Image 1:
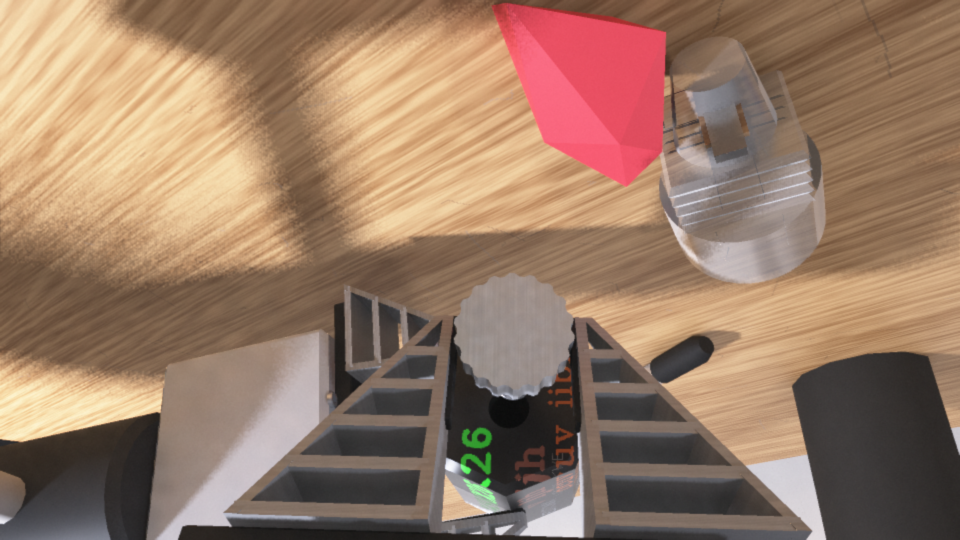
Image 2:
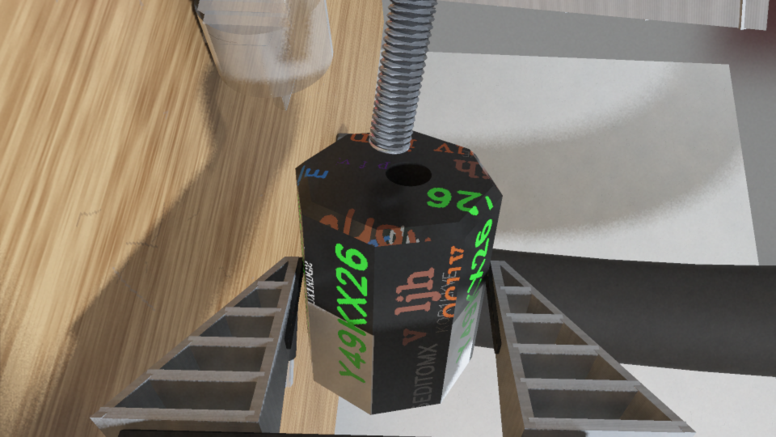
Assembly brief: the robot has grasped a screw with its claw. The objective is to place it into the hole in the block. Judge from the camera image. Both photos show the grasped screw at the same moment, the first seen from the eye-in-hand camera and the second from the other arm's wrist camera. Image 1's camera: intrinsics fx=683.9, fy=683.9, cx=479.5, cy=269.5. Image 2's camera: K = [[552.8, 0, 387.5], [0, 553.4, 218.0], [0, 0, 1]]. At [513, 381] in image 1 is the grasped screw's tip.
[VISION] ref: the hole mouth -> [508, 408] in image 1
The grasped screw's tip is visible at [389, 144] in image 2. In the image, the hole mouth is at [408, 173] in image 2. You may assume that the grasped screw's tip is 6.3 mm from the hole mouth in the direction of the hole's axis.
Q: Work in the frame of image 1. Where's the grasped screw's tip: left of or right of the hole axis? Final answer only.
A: Right

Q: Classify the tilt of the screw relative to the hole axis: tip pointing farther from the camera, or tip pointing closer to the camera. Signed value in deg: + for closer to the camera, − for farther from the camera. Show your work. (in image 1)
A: Tip at [513, 381]
30 mm back along its center line: [513, 352]
If it were straight, that would be at [505, 339]
The difference has a component of 14.7 px closer to the camera
At about 4.17 px/mm, that's 14.7 / 4.17 = 3.5 mm
Its tail end leans asin(3.5 / 30) = 7° that way, so its tip points farther from the camera
=> -7

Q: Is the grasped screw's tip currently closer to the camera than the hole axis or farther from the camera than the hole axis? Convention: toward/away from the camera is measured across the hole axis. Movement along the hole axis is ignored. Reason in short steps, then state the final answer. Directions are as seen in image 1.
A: Image 1: tip at [513, 381], hole at [508, 408]
Image 2: tip at [389, 144], hole at [408, 173]
Let g be the gap along the axis, d the offset away from image 1's camera, and s the offset to the right in image 1
s ≈ 2.5 mm
In image 1 it looks 6.4 mm out along the axis: 0.29 g + 0.96 d - 0.02 s = 6.4
In image 2 it looks 6.4 mm out along the axis: 0.85 g - 0.05 d + 0.52 s = 6.4
Solving: g = 6.3 mm, d = 4.8 mm
=> Farther

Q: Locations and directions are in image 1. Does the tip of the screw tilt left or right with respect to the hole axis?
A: Left
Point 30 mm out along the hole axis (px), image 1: [500, 370]
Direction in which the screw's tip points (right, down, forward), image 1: [0.04, 0.37, 0.93]
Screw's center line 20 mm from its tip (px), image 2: [403, 60]
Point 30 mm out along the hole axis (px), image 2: [416, 48]
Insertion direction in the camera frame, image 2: [-0.03, 0.80, 0.59]
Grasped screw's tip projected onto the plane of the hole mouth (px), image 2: [388, 167]
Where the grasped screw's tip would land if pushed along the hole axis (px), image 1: [514, 389]

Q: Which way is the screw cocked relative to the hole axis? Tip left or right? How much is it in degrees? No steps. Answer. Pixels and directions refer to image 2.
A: 7 deg left

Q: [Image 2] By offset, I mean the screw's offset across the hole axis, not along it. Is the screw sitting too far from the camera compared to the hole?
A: Yes

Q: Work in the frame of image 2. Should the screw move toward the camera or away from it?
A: toward
